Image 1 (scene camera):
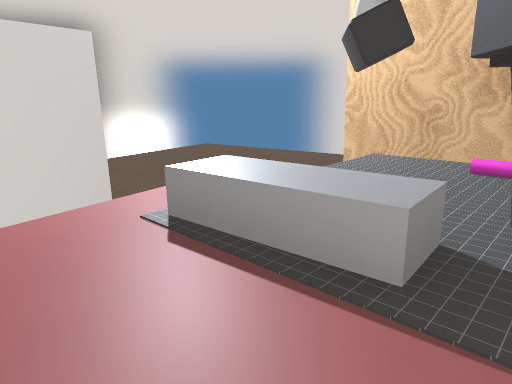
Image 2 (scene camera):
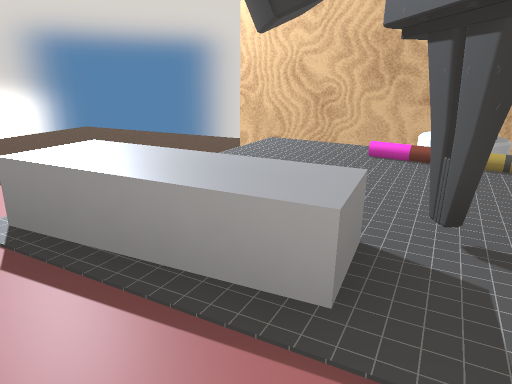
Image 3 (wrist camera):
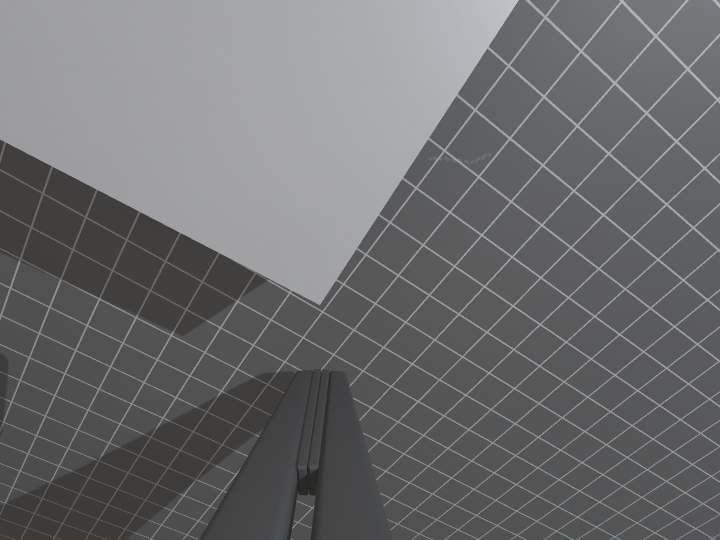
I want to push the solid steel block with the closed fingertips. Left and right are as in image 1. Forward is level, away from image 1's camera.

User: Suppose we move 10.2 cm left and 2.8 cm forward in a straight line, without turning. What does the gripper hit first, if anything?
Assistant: The solid steel block
